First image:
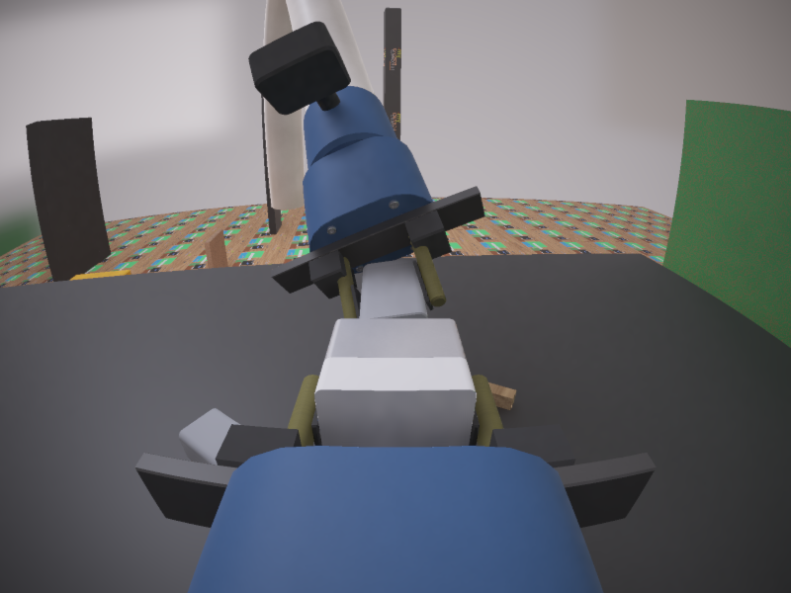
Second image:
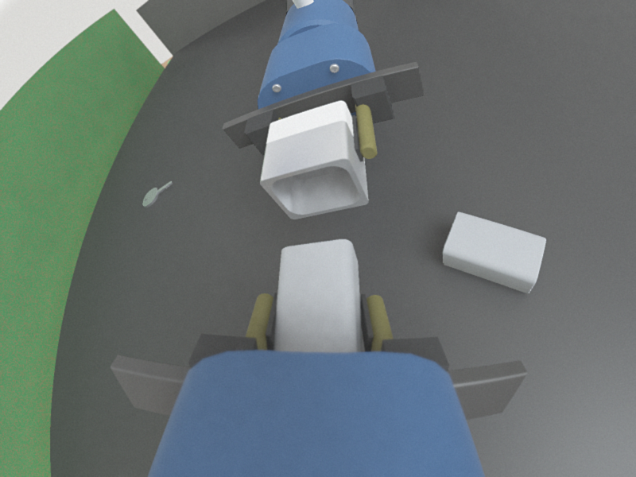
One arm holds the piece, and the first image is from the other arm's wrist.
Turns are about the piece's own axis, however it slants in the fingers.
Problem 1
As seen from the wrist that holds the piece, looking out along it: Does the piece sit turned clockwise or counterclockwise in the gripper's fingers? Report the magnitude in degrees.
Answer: 15° counterclockwise
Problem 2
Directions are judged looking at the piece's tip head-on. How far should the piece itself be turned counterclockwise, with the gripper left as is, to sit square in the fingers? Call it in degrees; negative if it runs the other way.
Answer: 15
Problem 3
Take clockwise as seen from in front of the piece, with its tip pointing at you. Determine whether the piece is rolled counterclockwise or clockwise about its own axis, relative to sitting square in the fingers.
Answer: Clockwise
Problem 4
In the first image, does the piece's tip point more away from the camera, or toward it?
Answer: Toward
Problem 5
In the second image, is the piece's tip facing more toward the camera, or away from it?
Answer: Away
